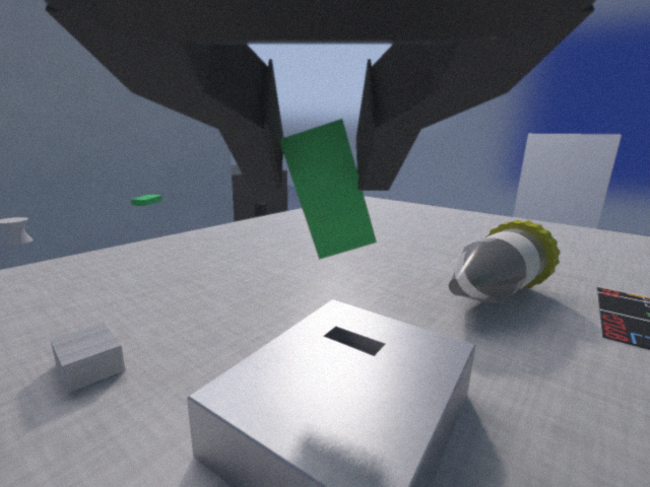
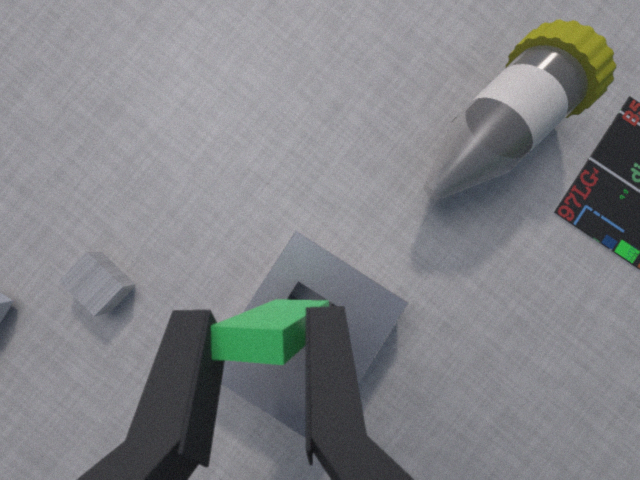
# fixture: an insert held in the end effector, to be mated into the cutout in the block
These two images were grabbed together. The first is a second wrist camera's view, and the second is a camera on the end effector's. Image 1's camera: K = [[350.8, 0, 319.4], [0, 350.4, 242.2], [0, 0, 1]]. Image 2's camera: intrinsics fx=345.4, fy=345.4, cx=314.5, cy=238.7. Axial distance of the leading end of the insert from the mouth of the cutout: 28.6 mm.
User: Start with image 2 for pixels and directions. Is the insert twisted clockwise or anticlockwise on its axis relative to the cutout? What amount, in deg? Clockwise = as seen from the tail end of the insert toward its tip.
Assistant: anticlockwise, 34 degrees
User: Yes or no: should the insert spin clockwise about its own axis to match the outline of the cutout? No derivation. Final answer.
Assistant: yes
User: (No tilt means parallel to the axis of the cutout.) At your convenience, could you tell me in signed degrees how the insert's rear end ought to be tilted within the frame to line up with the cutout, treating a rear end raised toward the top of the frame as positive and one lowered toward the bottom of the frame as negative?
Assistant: +2°
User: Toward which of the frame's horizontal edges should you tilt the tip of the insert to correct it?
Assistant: Toward the bottom edge
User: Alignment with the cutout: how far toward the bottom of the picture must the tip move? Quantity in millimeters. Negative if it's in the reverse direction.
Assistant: +1.8
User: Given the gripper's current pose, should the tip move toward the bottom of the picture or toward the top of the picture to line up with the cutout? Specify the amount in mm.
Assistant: down, 1.8 mm
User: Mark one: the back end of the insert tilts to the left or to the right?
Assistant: left
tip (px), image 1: (346, 247)
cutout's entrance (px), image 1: (353, 339)
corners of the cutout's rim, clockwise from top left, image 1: (321, 336), (335, 325), (386, 343), (374, 356)
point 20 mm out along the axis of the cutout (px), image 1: (356, 278)
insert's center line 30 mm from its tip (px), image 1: (314, 141)
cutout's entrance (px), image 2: (312, 302)
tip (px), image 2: (302, 311)
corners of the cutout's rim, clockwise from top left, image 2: (298, 281), (337, 306), (326, 324), (286, 299)
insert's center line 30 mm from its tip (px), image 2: (252, 340)
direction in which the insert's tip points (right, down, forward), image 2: [0.31, 0.00, 0.95]
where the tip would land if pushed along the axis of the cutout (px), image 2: (303, 297)
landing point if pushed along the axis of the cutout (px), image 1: (342, 336)
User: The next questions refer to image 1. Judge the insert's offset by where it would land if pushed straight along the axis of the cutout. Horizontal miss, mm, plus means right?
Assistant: -3.3 mm
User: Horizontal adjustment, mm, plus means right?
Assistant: 3.3 mm
